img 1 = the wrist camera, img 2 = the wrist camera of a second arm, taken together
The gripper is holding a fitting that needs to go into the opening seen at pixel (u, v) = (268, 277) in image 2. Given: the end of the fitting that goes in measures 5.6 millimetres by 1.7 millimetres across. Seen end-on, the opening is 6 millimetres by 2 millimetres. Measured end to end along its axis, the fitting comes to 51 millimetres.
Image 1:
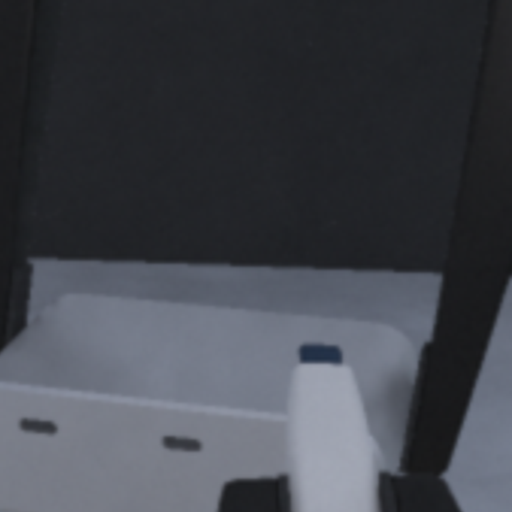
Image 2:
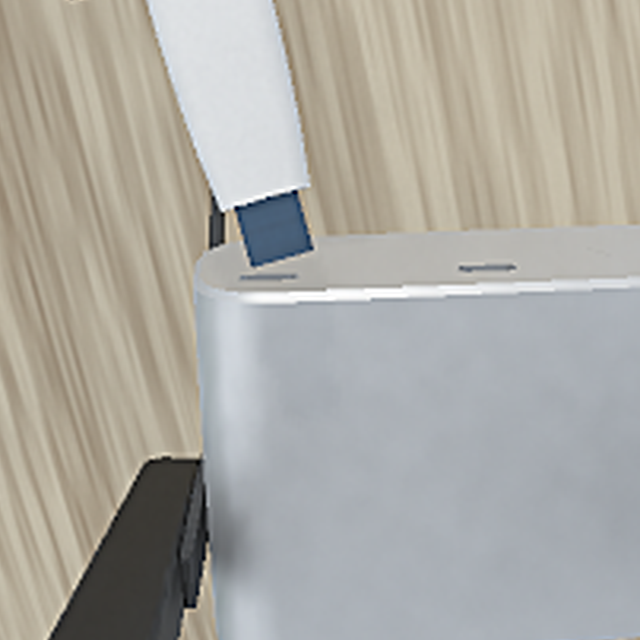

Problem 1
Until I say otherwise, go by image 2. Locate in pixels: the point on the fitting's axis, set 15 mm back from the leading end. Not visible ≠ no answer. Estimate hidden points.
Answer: x=235, y=90

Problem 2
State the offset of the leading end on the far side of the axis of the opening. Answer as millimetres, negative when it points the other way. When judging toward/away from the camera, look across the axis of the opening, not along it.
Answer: -20

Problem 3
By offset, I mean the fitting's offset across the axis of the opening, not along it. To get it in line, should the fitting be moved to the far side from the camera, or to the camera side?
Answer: To the far side from the camera, 20 mm.

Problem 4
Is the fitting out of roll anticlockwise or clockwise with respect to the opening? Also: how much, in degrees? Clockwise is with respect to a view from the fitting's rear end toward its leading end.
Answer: clockwise, 5 degrees

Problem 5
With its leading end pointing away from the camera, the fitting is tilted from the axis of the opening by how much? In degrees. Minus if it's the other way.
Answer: -17

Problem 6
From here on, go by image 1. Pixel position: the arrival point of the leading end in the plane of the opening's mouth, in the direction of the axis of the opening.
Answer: x=329, y=329

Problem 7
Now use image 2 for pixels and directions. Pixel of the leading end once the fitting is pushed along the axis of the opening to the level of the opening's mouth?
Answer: x=285, y=341

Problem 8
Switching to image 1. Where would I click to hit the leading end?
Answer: x=319, y=349

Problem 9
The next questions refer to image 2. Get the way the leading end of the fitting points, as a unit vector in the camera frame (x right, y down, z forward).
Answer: [0.28, 0.96, 0.02]

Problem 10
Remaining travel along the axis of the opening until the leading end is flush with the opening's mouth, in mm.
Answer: 7 mm

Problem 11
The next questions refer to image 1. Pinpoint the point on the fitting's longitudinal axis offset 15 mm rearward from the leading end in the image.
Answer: x=327, y=425

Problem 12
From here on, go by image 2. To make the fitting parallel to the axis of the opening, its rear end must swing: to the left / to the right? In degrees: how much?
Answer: right, 14 degrees

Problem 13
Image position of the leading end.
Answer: x=282, y=259

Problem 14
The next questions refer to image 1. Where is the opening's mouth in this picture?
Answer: x=331, y=461

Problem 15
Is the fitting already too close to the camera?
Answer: Yes

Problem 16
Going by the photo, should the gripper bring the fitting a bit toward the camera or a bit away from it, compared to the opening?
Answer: A bit away from the camera, 18 mm.
